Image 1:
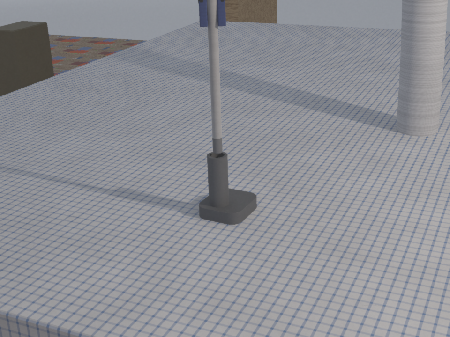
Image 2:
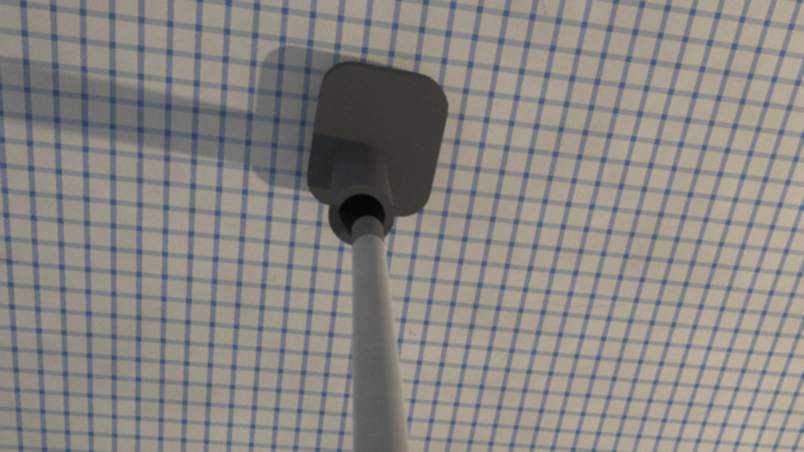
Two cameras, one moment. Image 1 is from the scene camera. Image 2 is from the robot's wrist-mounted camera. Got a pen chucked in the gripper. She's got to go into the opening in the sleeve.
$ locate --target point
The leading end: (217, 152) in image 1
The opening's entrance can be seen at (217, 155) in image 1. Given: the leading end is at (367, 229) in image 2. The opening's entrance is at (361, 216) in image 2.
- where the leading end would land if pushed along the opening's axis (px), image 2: (367, 225)
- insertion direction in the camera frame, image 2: [-0.07, -0.35, 0.93]
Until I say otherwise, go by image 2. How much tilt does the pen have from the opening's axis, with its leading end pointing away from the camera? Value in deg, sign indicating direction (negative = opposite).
0
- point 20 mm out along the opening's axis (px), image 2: (362, 243)
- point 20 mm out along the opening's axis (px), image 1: (216, 133)
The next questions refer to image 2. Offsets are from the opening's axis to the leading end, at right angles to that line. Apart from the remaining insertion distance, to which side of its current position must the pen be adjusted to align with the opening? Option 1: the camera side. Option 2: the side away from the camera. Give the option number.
1
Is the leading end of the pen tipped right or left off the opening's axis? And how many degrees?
0°
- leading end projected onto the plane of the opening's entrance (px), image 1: (217, 156)
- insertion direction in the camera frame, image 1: [0.03, 0.92, 0.38]
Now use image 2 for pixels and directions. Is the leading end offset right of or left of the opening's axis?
right
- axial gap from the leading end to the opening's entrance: 3.4 mm
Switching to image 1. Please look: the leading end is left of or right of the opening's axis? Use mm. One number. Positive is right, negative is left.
+0.6
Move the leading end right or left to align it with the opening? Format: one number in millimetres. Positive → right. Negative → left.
-0.6
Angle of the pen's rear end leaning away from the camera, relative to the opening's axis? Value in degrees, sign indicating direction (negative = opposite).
0
